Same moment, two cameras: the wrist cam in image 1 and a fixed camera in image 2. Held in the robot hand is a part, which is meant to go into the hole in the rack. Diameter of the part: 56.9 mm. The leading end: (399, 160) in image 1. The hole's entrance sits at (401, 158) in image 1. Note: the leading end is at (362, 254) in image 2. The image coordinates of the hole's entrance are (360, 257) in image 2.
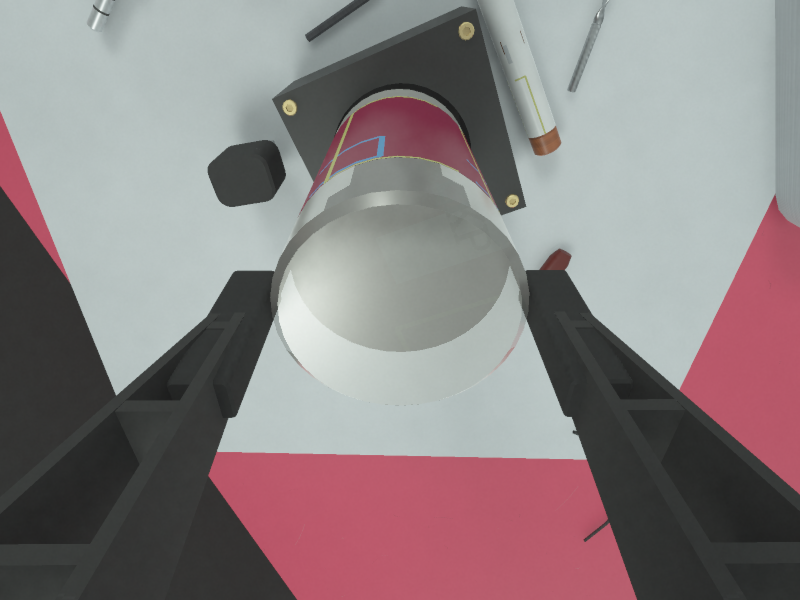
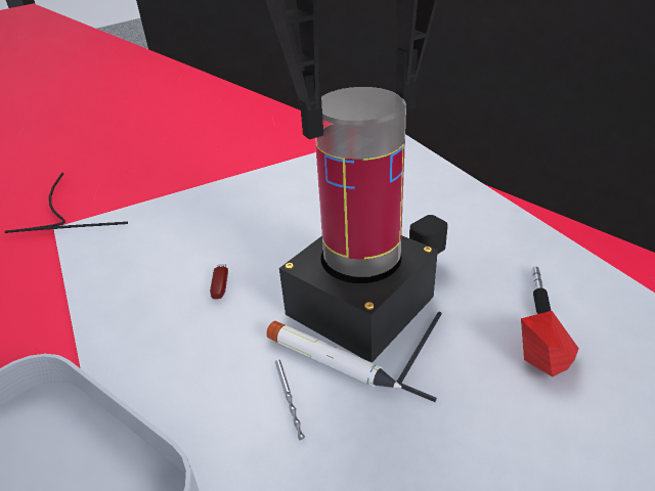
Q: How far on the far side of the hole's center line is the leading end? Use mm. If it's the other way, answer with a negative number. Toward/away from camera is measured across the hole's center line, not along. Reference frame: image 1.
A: -0.1

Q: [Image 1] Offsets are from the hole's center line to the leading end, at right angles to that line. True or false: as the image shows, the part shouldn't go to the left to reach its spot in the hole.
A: True
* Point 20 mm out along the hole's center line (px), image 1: (402, 173)
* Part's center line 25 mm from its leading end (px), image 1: (399, 179)
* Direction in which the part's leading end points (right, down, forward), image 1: [0.00, -0.55, 0.84]
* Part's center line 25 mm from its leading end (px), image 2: (361, 226)
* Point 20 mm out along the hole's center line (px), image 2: (360, 235)
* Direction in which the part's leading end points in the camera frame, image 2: [0.05, 0.80, 0.60]
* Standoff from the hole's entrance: 2.5 mm
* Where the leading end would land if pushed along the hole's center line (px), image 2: (362, 256)
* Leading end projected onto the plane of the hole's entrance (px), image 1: (399, 158)
